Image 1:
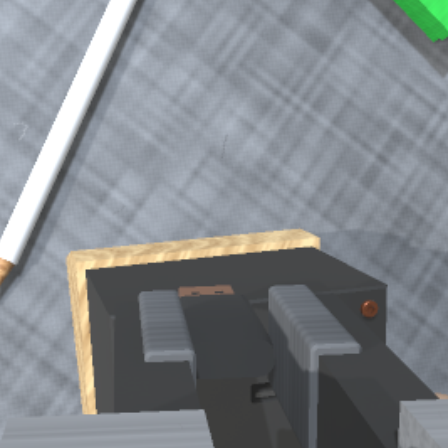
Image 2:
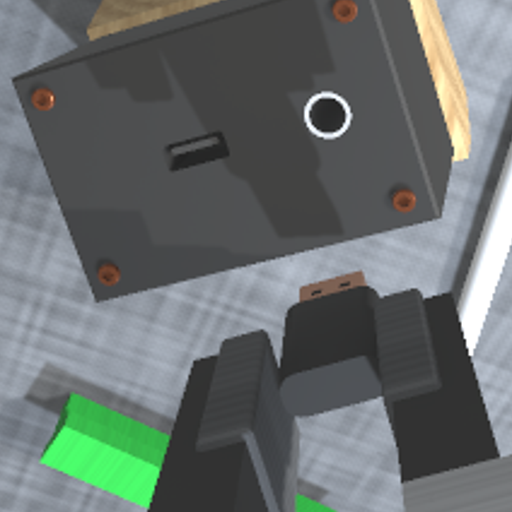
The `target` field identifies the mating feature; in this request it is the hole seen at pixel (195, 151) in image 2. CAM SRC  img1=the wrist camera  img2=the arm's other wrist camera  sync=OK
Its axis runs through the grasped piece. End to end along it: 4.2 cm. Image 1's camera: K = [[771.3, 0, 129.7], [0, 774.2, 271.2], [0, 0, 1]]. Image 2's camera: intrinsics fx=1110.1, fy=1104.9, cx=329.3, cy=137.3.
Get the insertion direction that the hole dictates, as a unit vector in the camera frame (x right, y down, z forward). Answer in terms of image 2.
[0.16, -0.25, 0.95]

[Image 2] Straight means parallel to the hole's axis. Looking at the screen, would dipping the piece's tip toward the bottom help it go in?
No

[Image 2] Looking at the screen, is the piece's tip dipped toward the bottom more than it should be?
Yes

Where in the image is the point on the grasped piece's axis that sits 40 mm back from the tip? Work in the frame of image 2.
[334, 381]

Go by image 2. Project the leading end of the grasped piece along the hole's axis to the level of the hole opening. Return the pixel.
[341, 271]

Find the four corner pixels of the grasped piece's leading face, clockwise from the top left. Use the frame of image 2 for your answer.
[299, 286], [362, 269], [368, 291], [306, 308]

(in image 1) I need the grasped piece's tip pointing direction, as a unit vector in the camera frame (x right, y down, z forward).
[-0.02, -0.25, 0.97]

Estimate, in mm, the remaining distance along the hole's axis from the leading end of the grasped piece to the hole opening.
8.7 mm

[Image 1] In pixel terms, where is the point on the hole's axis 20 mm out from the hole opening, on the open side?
[305, 424]

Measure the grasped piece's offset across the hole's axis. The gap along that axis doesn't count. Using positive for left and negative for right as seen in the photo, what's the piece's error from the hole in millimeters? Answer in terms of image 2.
-28.2 mm

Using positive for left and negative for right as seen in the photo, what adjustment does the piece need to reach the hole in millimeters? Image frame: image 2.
+28.2 mm

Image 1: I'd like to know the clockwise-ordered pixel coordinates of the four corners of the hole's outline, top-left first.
[250, 384], [298, 378], [298, 397], [251, 403]

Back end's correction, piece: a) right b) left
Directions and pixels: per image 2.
b

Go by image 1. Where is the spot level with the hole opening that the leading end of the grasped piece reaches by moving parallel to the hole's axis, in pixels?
[195, 285]

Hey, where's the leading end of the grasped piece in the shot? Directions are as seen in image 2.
[334, 289]

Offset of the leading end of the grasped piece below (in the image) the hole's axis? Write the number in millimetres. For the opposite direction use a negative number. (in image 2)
+22.8

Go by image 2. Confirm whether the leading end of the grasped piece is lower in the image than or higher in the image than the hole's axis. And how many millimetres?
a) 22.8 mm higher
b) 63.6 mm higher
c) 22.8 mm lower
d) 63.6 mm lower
c

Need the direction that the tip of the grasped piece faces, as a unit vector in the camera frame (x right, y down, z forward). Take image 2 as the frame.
[0.00, -0.21, 0.98]

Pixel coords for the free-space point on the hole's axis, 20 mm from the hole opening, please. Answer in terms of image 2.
[163, 182]

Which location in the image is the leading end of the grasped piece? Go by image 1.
[204, 295]

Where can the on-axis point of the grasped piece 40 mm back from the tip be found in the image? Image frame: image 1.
[229, 356]

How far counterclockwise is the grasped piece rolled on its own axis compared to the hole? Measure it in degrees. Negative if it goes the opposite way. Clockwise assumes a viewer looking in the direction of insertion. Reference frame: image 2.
-1

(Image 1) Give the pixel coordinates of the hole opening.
[274, 391]

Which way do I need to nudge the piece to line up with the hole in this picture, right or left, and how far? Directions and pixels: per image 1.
Right, 21.8 mm

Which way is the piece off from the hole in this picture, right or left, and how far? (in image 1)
Left, 21.8 mm

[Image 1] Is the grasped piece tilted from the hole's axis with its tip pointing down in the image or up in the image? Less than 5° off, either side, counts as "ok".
ok
